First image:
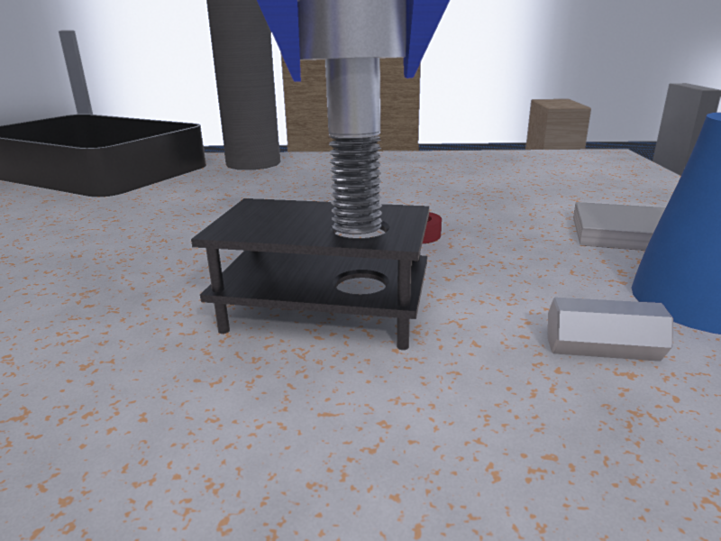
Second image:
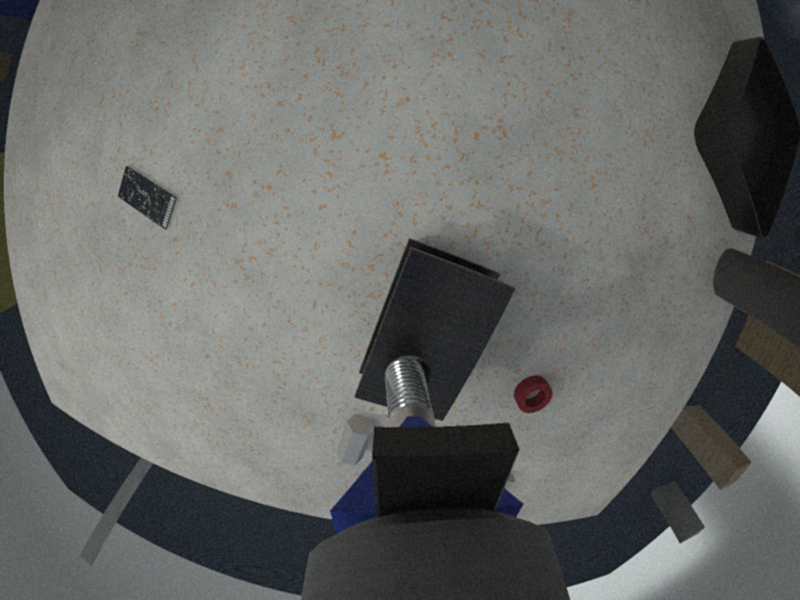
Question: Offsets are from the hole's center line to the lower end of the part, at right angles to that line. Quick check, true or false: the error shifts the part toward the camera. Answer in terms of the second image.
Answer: True

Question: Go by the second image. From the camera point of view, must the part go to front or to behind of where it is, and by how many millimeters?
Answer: To behind, 2 mm

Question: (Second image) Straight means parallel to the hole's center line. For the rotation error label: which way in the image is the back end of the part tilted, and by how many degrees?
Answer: Right, 4°

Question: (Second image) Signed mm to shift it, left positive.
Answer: -2 mm

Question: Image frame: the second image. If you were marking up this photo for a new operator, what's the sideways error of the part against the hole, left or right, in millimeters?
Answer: Left, 2 mm
